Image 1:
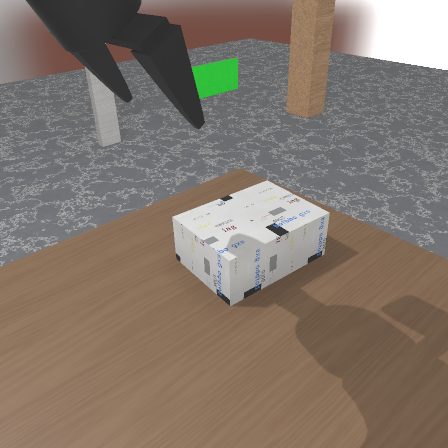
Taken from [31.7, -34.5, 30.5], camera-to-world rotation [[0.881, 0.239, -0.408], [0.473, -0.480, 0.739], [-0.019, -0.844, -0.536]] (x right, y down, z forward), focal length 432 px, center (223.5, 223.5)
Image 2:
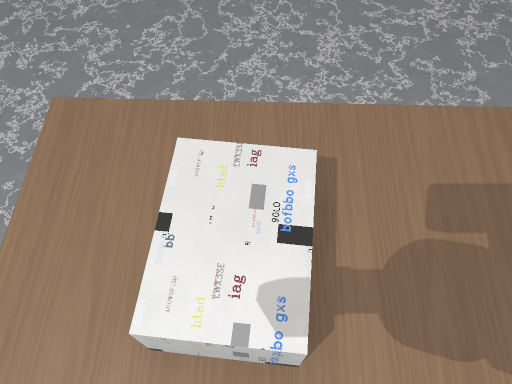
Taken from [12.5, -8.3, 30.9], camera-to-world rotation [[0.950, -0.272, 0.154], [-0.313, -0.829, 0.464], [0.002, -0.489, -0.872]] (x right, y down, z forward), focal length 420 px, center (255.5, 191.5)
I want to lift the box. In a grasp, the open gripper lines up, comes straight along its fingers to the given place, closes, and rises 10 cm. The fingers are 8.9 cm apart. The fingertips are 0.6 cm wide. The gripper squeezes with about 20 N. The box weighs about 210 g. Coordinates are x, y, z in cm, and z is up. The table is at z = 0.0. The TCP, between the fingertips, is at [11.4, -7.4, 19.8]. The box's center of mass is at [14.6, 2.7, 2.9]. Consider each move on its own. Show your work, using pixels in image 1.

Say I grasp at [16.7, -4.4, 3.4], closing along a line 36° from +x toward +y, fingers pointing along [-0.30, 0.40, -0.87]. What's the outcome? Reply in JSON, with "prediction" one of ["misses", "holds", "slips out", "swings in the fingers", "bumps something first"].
Open fingertips: [194, 278] and [283, 268]
Their height above the table: 3.4 cm
Way in: clear.
The fingers overlap it by 2.2 cm from their tips.
They meet a corner or a slope.
That's too steep for friction to hold.
Answer: {"prediction": "slips out"}

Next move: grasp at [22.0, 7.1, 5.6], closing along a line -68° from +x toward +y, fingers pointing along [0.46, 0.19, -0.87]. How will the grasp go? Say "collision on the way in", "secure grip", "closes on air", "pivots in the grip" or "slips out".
Open fingertips: [332, 235] and [324, 194]
Their height above the table: 5.6 cm
Way in: clear.
The fingers overlap it by 0.4 cm from their tips.
They meet a corner or a slope.
That's too steep for friction to hold.
Answer: slips out
